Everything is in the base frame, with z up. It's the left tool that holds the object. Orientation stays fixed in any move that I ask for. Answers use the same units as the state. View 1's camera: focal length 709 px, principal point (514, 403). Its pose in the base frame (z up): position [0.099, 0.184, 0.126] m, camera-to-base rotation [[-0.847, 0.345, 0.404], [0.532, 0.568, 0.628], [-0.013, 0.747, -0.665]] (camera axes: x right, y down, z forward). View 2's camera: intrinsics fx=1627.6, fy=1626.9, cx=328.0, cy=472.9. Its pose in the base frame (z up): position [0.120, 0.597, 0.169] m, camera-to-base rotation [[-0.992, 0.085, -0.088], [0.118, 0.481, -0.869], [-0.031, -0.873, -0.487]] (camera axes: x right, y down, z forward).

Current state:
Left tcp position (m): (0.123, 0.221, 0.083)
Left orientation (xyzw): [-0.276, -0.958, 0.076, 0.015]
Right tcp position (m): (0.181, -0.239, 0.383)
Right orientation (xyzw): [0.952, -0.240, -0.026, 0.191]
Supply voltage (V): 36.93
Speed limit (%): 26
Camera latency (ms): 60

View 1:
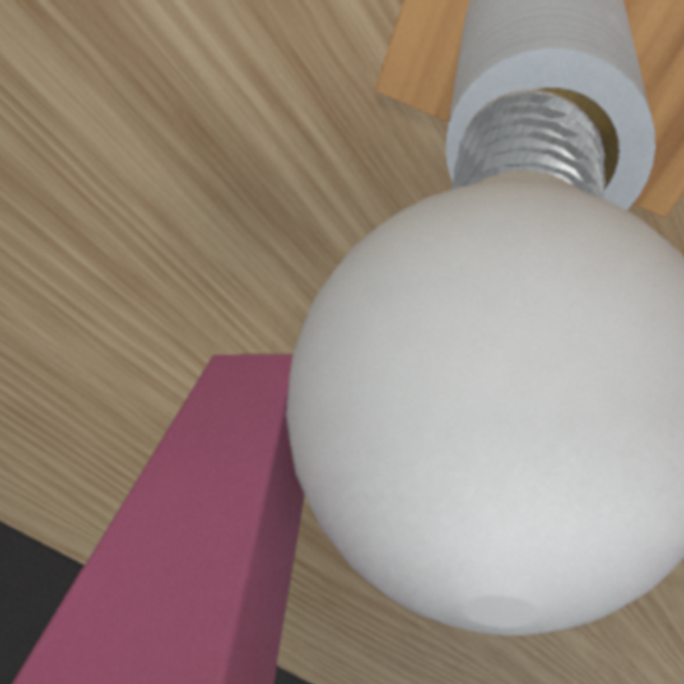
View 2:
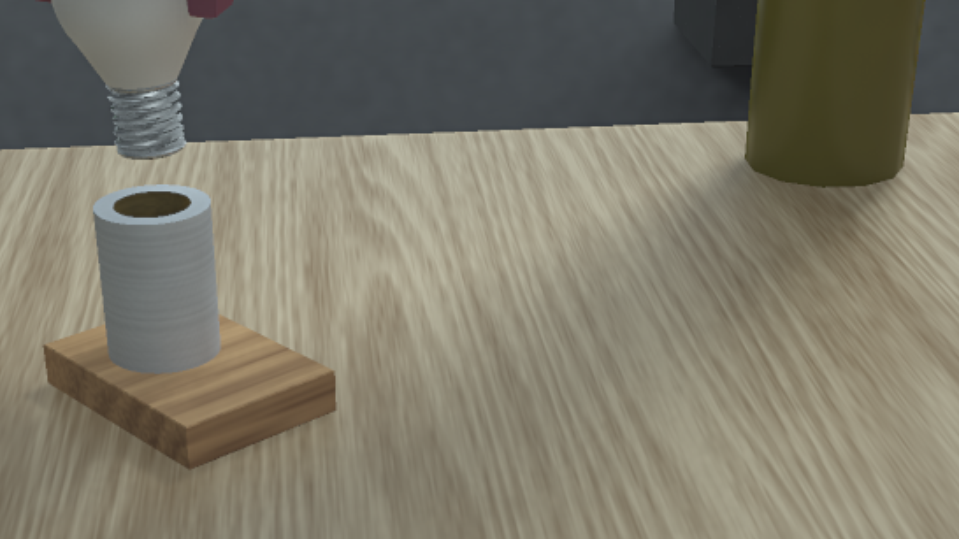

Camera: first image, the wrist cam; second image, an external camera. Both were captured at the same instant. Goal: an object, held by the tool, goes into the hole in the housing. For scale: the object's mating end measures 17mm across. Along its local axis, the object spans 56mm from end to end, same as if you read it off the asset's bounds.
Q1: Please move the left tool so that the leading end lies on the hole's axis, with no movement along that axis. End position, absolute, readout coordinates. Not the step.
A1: (0.124, 0.228, 0.083)

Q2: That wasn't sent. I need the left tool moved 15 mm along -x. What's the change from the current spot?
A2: (-0.015, 0.000, 0.000)

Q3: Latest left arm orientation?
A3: [-0.276, -0.958, 0.076, 0.015]
